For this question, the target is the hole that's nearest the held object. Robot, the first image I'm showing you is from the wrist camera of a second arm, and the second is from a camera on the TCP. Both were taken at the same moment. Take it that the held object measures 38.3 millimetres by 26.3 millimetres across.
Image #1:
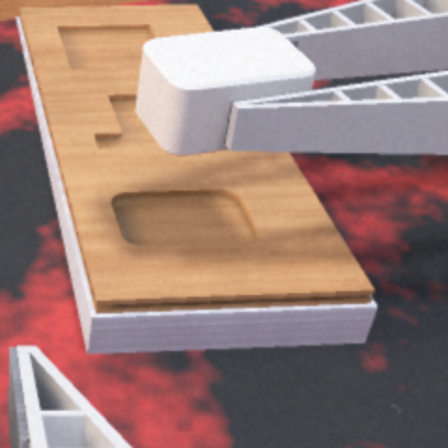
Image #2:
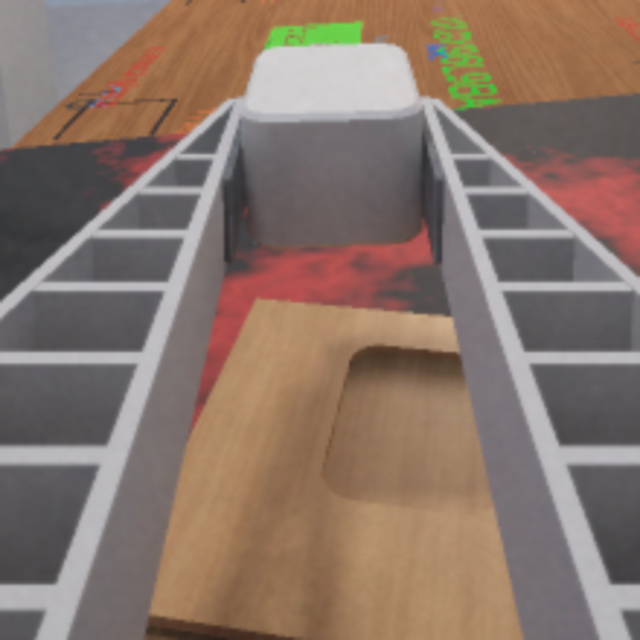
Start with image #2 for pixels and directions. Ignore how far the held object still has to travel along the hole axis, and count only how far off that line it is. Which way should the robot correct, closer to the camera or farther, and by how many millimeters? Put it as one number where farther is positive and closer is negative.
-1.4 mm

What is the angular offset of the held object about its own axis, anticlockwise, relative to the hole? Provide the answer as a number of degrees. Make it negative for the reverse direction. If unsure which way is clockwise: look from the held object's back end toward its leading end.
10

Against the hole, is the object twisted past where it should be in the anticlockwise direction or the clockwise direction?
anticlockwise

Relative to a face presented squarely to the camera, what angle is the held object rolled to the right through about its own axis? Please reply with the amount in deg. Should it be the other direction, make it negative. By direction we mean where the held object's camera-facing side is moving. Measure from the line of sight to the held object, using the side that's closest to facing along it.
-1
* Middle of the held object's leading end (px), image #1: [216, 123]
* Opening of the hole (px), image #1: [182, 216]
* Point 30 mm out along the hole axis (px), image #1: [196, 128]
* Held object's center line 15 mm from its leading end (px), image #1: [225, 73]
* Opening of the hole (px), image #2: [418, 418]
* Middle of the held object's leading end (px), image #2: [334, 193]
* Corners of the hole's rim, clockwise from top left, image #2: [354, 342], [500, 357], [503, 520], [315, 495]
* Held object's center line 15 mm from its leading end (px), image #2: [332, 106]
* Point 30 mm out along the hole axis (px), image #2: [421, 254]
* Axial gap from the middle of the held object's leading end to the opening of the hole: 39.7 mm
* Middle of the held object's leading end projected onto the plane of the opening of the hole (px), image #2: [334, 410]
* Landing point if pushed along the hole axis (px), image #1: [196, 245]

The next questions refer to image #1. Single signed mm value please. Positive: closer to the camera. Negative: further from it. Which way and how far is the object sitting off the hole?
13.4

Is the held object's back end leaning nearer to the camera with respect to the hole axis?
Yes

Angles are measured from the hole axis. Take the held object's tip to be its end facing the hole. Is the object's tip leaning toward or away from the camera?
It's leaning away from the camera.
